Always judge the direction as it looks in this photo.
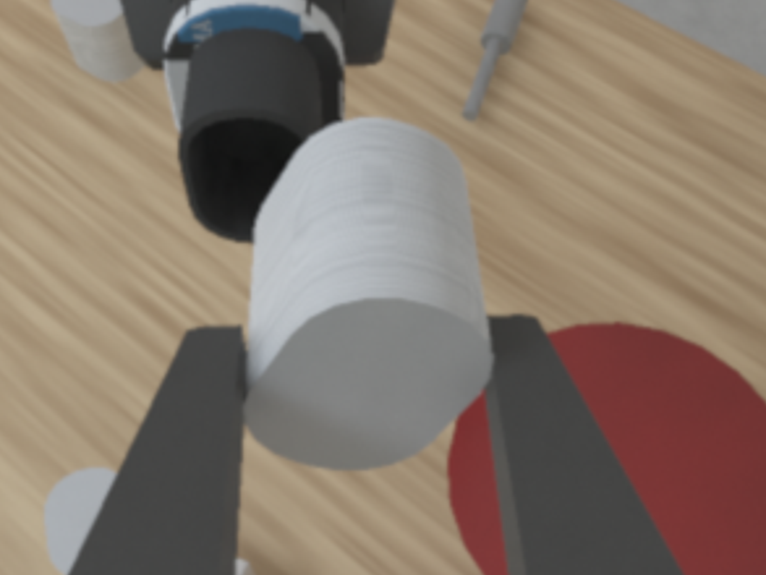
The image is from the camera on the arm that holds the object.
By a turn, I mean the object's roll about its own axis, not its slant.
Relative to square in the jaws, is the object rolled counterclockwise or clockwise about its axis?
clockwise
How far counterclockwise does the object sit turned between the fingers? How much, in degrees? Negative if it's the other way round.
-30
